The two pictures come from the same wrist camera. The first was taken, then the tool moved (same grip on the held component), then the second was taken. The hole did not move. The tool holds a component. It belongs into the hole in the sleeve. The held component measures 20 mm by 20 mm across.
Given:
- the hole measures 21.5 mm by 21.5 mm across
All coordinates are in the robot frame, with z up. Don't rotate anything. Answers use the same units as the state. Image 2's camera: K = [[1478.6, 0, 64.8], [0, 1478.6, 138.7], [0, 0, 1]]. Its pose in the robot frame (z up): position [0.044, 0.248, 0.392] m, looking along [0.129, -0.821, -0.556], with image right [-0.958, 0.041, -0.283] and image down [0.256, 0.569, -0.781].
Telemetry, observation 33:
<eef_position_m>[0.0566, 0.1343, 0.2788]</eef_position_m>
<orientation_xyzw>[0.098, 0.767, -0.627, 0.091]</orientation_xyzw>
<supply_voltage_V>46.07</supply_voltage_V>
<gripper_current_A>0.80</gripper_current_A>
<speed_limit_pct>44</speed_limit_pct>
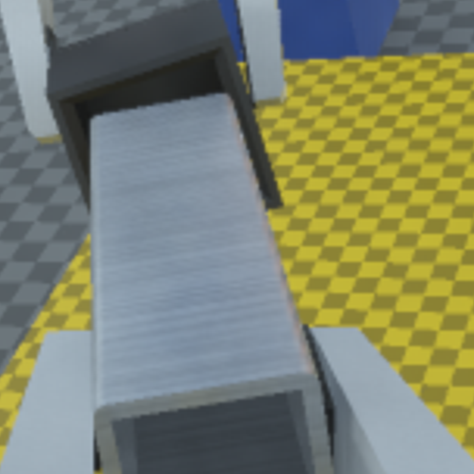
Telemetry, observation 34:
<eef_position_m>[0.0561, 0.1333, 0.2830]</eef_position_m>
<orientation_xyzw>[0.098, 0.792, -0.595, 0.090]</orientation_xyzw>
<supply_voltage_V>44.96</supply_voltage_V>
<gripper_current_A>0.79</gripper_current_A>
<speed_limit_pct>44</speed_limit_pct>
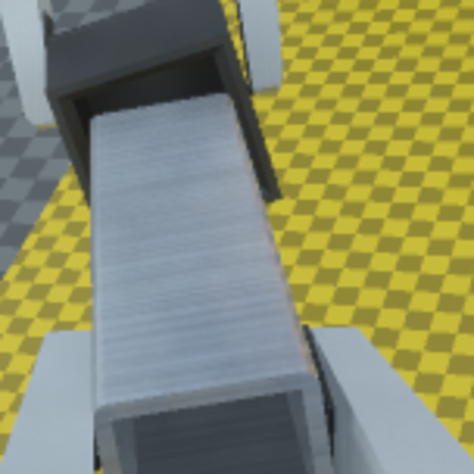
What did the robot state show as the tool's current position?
[0.0561, 0.1333, 0.2830]

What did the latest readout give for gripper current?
0.79 A

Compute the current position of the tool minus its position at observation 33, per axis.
[-0.0005, -0.0010, 0.0042]
